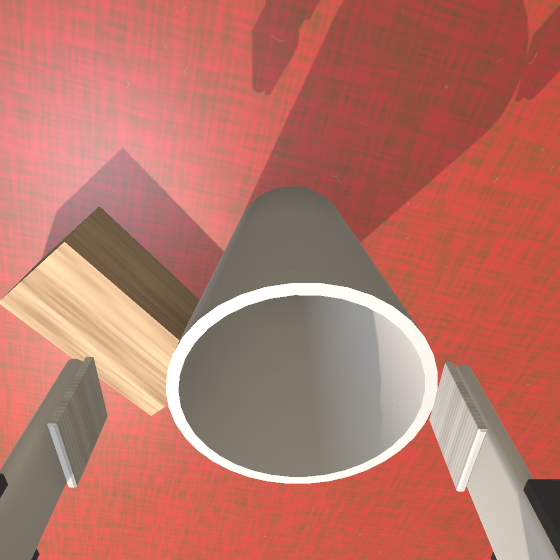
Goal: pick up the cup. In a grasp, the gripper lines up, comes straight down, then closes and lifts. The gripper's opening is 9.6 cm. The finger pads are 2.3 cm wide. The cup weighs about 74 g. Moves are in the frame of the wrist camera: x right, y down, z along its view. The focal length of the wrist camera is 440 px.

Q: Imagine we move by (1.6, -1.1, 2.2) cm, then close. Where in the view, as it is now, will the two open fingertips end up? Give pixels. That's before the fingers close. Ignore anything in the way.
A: (176, 337) and (460, 341)

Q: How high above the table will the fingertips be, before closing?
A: 8.1 cm

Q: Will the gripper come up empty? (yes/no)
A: no

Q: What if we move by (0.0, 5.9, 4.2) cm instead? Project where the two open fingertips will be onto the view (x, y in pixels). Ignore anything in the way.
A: (146, 514) and (397, 516)

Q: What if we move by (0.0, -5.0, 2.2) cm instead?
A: (127, 222) and (413, 228)

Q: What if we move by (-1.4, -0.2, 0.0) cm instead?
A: (53, 380) and (389, 385)

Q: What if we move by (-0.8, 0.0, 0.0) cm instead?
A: (75, 386) and (410, 391)

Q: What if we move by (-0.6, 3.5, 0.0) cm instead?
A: (80, 510) and (415, 513)

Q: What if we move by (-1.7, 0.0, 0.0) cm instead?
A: (40, 387) and (376, 391)
